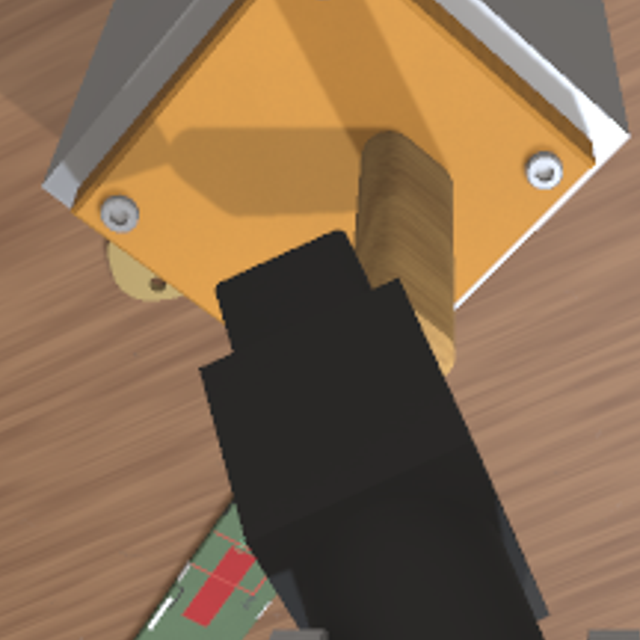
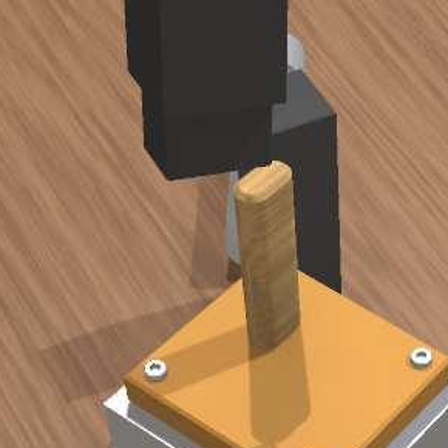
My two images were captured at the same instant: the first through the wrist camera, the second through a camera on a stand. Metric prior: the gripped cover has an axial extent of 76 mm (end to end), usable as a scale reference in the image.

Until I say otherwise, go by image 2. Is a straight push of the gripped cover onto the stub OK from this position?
No. Swing the gripped cover's rear end 4° to the left and 14° toward the viewer, pivoting on its leading end. Roll it 28° anticlockwise, as seen from its rear end. Move the gripped cover 11.0 mm to the right and 8.8 mm away from the viewer. Then guide it straight on.
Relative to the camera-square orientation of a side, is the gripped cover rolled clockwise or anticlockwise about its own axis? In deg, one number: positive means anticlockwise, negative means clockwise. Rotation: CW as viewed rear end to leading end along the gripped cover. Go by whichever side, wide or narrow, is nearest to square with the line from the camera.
19
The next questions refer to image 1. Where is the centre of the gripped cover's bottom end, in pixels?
(315, 331)
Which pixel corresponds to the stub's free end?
(401, 345)
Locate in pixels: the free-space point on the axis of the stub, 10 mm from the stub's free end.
(400, 387)
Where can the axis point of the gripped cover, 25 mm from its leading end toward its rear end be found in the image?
(362, 459)
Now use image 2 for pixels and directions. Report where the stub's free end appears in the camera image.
(262, 177)
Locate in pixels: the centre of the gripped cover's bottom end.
(208, 156)
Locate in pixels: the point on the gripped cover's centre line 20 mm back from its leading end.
(206, 67)
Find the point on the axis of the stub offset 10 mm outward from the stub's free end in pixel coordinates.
(259, 142)
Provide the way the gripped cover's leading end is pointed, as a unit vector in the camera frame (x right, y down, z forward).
[-0.11, 0.81, 0.58]
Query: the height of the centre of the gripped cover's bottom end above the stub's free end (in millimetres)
15.0 mm
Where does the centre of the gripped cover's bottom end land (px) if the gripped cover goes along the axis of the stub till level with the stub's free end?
(214, 208)
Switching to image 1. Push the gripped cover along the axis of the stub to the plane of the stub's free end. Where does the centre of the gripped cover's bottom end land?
(322, 269)
